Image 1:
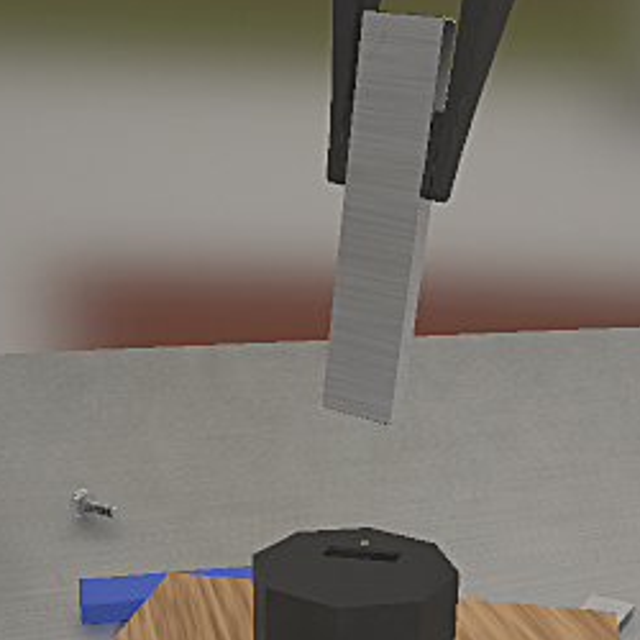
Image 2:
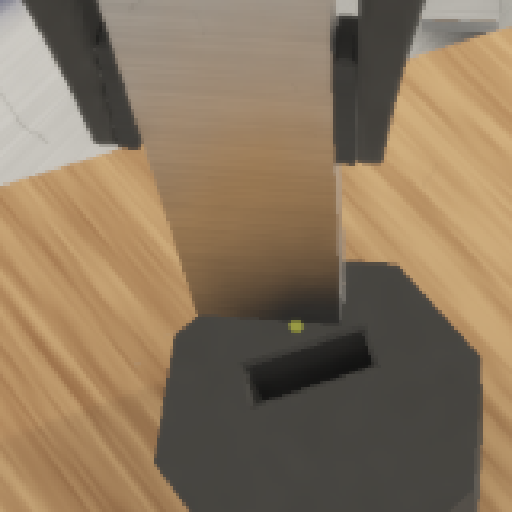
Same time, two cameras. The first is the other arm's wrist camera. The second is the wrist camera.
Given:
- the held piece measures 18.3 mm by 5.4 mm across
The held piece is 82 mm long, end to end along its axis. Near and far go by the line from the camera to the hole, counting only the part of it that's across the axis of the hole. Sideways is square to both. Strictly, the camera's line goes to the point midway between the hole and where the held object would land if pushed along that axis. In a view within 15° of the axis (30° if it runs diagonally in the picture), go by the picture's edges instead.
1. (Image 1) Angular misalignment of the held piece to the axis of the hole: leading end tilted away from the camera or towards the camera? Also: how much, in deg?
away, 1°
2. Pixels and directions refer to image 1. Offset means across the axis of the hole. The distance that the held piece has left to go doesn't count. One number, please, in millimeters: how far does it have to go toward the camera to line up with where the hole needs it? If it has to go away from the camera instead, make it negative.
-1.2 mm
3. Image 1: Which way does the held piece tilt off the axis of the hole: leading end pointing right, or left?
left
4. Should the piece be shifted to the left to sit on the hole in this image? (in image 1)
No
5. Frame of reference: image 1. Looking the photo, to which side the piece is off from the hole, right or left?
Left
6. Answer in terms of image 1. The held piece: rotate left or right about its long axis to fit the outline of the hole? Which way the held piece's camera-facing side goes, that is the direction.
right
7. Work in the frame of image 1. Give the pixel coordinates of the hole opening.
[360, 553]
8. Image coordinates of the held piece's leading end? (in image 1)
[361, 414]
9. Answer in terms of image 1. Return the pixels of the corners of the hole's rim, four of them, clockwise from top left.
[325, 546], [399, 552], [396, 561], [321, 554]
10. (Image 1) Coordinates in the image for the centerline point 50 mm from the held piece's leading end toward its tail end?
[388, 186]
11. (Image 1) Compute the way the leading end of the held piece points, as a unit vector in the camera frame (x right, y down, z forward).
[-0.12, 0.90, 0.41]
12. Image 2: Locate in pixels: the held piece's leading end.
[271, 299]
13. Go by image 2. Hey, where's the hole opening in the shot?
[308, 365]
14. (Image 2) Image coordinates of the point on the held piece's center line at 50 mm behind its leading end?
[241, 120]
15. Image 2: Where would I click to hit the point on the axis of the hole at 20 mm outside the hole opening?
[290, 325]
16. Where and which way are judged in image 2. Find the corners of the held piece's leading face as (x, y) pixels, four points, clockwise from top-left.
[202, 274], [344, 285], [341, 326], [196, 314]
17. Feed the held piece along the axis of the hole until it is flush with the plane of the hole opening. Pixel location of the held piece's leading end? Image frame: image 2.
[305, 375]
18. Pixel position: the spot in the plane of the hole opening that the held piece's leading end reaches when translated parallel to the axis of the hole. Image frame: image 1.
[356, 555]
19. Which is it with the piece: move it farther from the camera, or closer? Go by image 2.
Move it farther from the camera, 1.2 mm.
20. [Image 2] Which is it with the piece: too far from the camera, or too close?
Too close to the camera, 1.2 mm.
